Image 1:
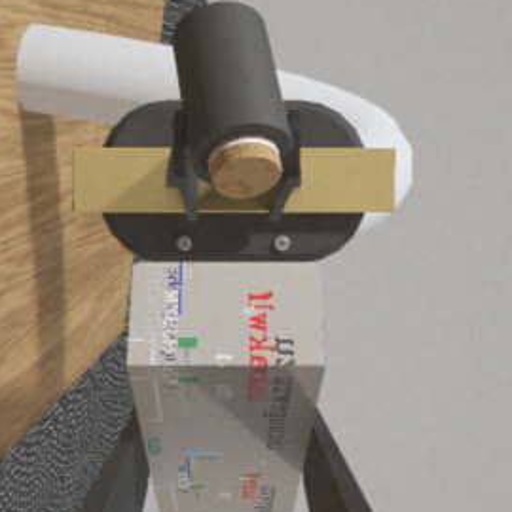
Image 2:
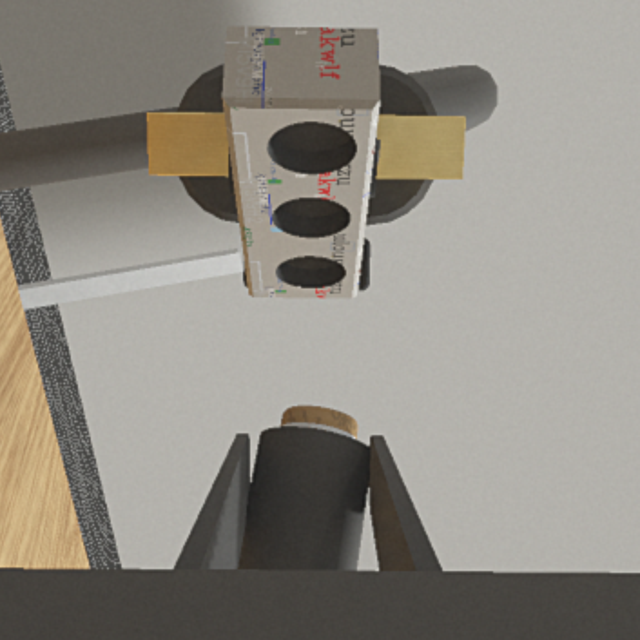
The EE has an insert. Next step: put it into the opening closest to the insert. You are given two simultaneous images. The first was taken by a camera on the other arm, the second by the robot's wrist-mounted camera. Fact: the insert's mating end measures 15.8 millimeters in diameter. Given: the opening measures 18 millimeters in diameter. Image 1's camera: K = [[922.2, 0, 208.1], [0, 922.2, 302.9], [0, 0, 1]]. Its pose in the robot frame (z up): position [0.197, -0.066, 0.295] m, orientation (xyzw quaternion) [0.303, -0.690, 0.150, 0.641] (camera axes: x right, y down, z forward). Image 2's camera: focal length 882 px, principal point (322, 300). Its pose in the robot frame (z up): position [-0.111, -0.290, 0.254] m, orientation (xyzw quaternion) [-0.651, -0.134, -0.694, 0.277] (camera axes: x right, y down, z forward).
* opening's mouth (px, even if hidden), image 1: (236, 372)
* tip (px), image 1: (246, 178)
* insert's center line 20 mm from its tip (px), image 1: (233, 108)
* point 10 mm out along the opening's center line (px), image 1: (236, 327)
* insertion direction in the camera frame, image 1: [-0.01, 0.87, -0.49]
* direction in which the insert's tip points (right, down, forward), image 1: [0.14, 0.87, -0.47]
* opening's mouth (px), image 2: (311, 218)
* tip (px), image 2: (320, 418)
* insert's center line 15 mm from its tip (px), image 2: (308, 490)
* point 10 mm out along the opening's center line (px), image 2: (310, 257)
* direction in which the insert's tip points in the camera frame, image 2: [0.16, -0.90, 0.42]
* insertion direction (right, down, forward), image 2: [0.00, -0.90, 0.43]
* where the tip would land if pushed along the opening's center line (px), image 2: (321, 221)
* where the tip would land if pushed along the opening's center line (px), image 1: (248, 370)

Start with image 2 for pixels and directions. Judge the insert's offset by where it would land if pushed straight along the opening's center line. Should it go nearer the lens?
Yes

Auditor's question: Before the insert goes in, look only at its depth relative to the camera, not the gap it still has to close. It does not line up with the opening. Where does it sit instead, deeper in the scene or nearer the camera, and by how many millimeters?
Deeper in the scene, 1 mm

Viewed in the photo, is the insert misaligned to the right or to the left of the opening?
Right

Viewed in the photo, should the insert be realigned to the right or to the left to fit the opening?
Left

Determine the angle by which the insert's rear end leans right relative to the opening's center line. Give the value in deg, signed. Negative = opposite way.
-9

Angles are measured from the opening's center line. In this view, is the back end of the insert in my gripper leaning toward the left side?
Yes

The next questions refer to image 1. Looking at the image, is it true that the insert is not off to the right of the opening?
No

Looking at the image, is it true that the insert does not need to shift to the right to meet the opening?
Yes
